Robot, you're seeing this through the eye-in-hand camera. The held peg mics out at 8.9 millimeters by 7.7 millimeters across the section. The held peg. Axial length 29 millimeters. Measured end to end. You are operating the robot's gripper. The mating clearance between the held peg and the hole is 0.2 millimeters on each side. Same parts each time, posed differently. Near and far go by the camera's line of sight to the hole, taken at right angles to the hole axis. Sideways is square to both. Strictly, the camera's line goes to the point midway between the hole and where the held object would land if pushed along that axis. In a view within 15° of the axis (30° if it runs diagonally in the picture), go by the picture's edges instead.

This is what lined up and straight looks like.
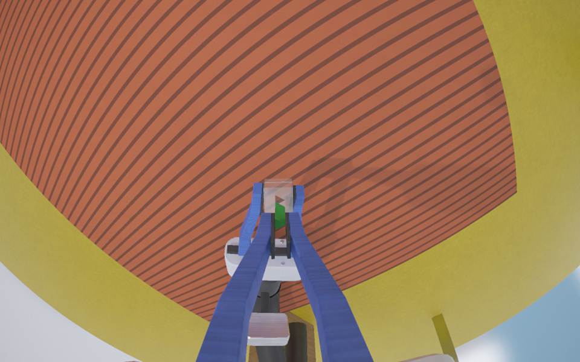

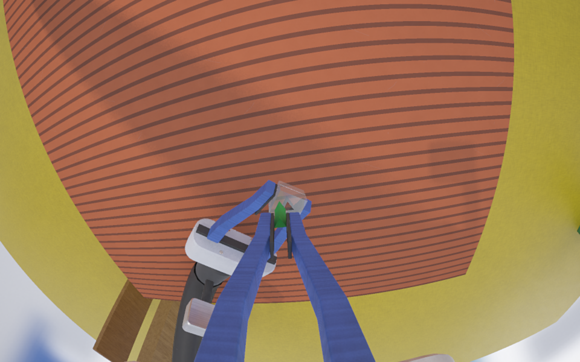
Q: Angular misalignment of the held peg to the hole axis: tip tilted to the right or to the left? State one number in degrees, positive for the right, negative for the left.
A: 2
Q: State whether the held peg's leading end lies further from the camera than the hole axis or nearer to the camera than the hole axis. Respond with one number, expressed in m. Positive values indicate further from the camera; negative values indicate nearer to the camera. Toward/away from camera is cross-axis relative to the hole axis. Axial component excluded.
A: -0.004
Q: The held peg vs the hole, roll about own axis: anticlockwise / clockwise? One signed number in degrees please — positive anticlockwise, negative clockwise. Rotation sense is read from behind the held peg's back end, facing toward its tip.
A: 0
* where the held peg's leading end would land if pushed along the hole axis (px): x=279, y=203

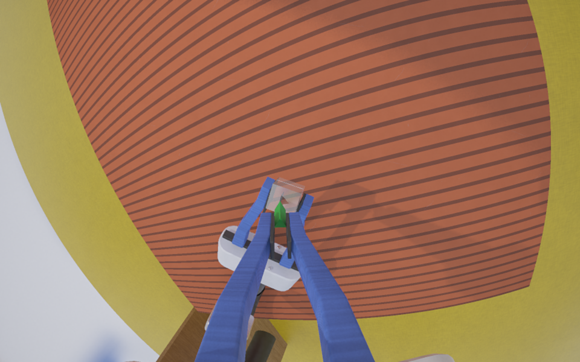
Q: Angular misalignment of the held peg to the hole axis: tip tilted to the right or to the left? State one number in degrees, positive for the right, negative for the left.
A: -14
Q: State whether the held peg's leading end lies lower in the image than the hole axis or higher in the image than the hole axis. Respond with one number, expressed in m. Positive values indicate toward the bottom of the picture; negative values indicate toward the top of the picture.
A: 0.002
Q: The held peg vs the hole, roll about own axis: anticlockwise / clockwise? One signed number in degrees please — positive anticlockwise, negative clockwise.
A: -14
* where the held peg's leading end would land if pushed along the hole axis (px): x=282, y=203

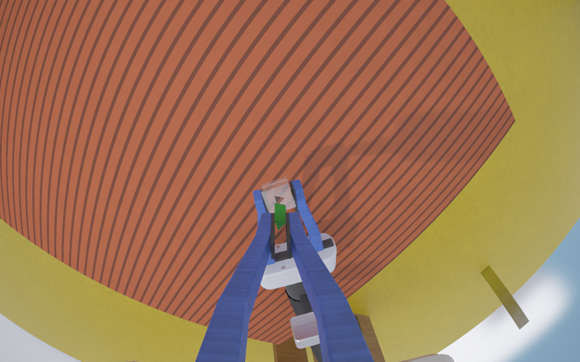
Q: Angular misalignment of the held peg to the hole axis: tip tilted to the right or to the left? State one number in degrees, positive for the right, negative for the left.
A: 3
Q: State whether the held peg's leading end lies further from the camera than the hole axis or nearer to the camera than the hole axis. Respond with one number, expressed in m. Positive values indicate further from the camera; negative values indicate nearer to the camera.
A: -0.002
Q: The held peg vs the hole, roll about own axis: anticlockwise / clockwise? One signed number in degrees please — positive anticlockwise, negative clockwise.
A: -2
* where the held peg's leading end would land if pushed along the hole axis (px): x=278, y=198

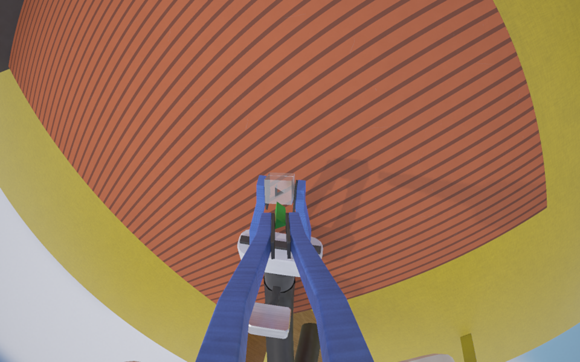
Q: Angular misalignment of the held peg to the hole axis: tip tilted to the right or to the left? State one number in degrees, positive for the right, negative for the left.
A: -10
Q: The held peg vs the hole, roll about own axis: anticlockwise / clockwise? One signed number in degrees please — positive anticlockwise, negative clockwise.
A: -9
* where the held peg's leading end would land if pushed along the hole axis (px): x=284, y=194

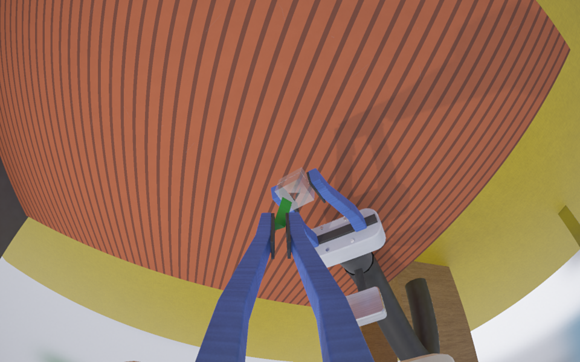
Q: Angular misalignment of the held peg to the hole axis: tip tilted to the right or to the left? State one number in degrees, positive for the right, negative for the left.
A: 2
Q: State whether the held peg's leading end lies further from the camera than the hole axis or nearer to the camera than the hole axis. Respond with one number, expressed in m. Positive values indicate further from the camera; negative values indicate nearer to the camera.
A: 0.000
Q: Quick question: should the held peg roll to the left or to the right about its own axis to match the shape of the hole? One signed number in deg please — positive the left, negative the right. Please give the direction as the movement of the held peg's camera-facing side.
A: 33
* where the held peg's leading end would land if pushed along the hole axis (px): x=287, y=193
